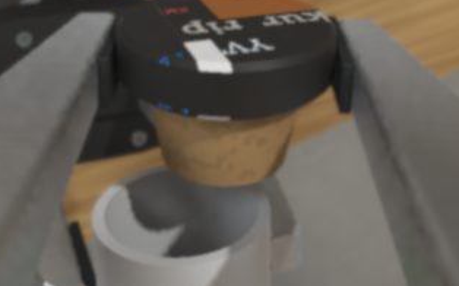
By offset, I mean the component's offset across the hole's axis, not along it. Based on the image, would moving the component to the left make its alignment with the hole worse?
No

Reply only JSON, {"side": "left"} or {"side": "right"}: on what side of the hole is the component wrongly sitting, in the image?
{"side": "right"}

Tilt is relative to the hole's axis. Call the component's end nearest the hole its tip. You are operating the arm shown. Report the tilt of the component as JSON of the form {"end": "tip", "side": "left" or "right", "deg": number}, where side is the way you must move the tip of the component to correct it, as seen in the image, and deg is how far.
{"end": "tip", "side": "right", "deg": 2}

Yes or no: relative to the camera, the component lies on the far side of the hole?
Yes

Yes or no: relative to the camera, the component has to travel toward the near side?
Yes

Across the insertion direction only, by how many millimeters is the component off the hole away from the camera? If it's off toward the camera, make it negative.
+4.0 mm
